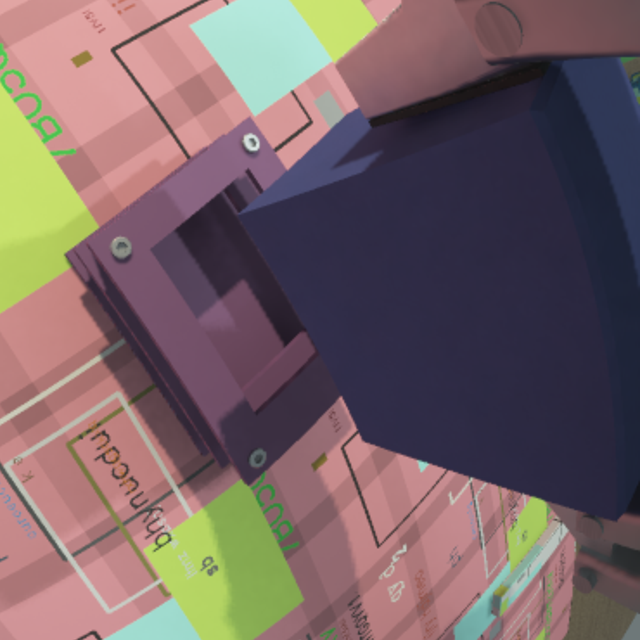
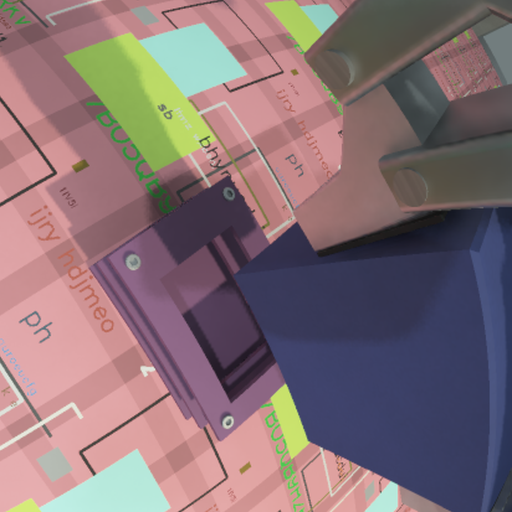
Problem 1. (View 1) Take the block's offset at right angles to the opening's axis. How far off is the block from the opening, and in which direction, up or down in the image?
1.7 mm up
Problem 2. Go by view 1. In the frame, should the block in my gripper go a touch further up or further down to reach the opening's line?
down
